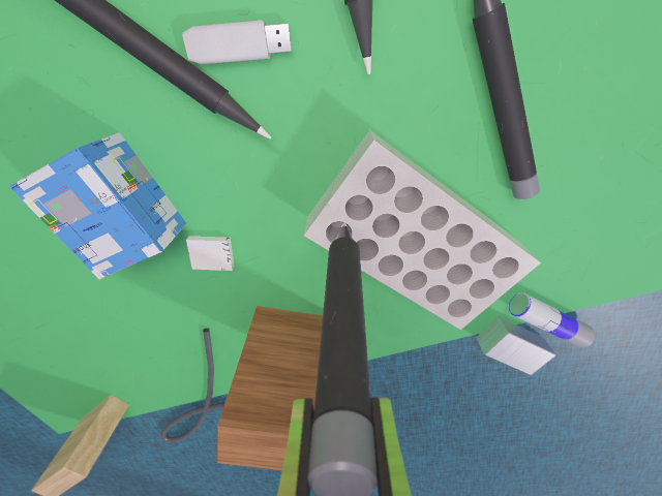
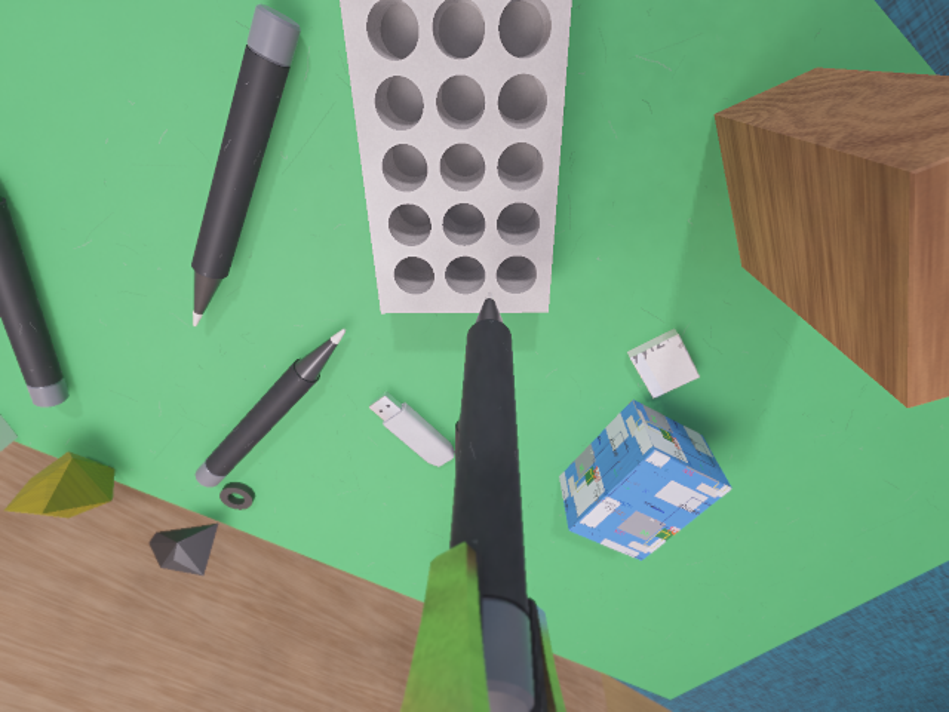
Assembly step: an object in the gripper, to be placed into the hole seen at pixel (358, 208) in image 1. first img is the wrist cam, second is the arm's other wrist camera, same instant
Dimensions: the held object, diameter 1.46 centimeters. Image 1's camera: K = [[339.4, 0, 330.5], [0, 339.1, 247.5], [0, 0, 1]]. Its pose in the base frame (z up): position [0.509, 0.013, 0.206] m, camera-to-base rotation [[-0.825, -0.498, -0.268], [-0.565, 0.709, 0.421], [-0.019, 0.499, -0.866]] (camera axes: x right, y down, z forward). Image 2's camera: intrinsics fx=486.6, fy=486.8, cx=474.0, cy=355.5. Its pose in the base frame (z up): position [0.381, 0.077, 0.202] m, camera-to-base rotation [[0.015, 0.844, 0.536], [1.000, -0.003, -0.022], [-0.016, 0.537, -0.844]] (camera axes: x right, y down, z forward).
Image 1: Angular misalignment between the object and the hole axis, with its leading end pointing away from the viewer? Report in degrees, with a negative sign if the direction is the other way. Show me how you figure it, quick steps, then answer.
Leading end at (344, 223)
50 mm back along its center line: (344, 271)
If it were straight, that would be at (346, 274)
The difference has a component of 3.2 px toward the viewer
At about 1.95 px/mm, that's 3.2 / 1.95 = 1.6 mm
Its rear end leans asin(1.6 / 50) = 2° that way, so its leading end points away from the viewer
=> 2
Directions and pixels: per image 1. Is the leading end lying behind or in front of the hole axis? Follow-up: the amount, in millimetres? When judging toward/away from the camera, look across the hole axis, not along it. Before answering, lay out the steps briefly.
Image 1: leading end at (344, 223), hole at (358, 208)
Image 2: leading end at (489, 293), hole at (465, 275)
Let g be the gap along the axis, d the offset away from image 1's camera, and s the offset to the right in image 1
s ≈ -8.8 mm
In image 1 it looks 7.4 mm out along the axis: 0.4 g + 0.92 d + 0.05 s = 7.4
In image 2 it looks 5.8 mm out along the axis: 0.39 g - 0.66 d - 0.64 s = 5.8
Solving: g = 8.6 mm, d = 4.8 mm
=> behind, 4.8 mm
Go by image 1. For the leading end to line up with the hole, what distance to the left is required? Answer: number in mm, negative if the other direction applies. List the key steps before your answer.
Leading end at (344, 223), hole at (358, 208)
Gap along the axis ≈ 8.7 mm
Pushed straight in, it lands at (344, 217)
Its miss has a component of 15.4 px to the left
Scale that way ≈ 1.75 px/mm
Offset = 15.4 / 1.75 = 8.8 mm
=> -8.8
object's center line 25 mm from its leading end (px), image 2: (489, 328)
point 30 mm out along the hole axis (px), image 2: (462, 311)
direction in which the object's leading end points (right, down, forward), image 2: [0.03, -0.56, 0.82]
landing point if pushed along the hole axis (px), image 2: (489, 283)
